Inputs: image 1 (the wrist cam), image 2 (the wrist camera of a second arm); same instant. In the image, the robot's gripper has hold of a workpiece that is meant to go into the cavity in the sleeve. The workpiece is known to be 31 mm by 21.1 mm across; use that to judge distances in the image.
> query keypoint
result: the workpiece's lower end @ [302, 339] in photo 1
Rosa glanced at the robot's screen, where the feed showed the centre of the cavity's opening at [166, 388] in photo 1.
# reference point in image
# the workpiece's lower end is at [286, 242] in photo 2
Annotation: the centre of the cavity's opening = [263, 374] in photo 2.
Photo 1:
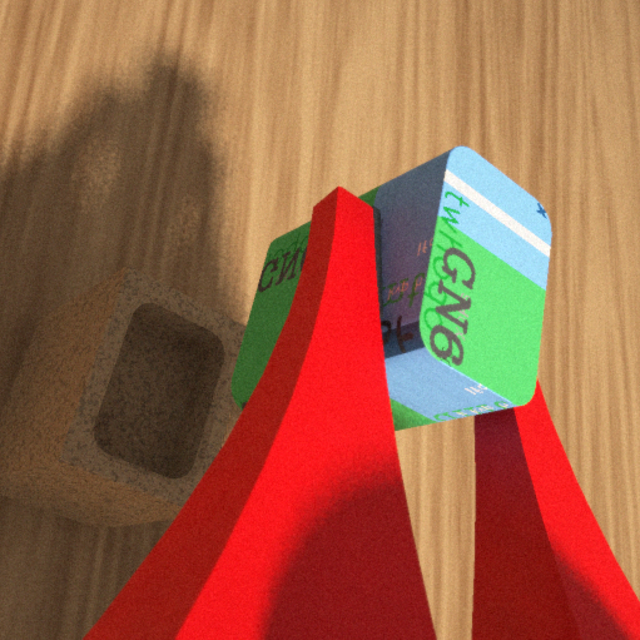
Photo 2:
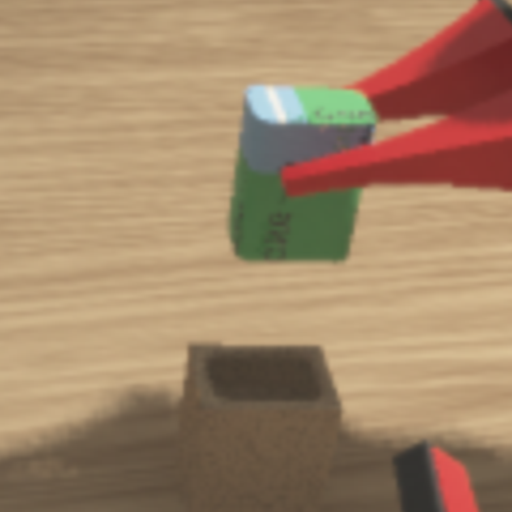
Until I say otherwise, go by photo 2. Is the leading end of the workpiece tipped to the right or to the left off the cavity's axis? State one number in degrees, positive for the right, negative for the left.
0.0
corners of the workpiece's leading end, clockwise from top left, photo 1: [273, 227], [368, 285], [332, 453], [224, 403]
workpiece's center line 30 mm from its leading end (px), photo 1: [436, 292]
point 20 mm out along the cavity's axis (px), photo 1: [220, 368]
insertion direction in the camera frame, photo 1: [-0.64, 0.25, 0.73]
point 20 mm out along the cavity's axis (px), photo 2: [273, 318]
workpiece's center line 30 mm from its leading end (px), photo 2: [304, 141]
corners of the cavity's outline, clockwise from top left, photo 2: [205, 352], [309, 353], [324, 398], [215, 397]
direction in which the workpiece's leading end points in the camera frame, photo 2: [-0.07, 0.80, 0.60]
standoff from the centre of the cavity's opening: 45 mm
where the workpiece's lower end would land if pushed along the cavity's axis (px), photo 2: [264, 374]
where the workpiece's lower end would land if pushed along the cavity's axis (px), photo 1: [166, 388]
